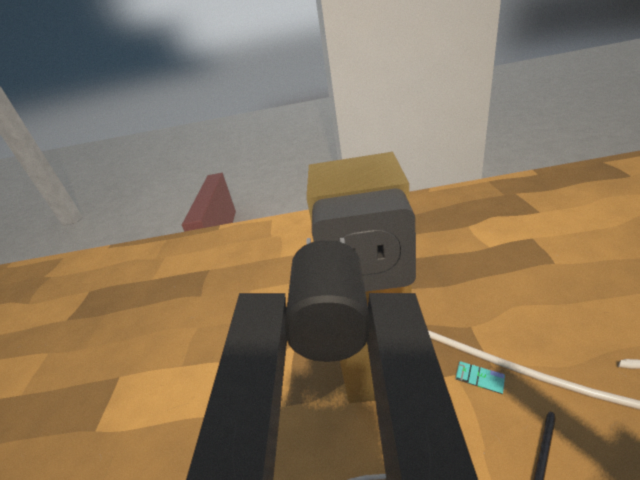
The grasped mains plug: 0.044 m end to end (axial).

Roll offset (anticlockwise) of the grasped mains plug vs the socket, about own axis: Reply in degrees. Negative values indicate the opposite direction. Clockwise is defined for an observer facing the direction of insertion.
-9
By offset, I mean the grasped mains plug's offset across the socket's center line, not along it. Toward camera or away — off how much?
19 mm toward the camera.
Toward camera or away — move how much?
19 mm away from the camera.
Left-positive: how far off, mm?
17 mm
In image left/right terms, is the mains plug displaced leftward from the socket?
Yes
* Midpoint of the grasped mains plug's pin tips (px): x=325, y=244
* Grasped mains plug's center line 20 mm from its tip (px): x=326, y=277
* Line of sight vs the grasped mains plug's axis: 35 degrees
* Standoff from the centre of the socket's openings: 16 mm
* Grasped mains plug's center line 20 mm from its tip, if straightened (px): x=326, y=277
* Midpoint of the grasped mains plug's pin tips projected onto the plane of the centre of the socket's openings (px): x=324, y=223
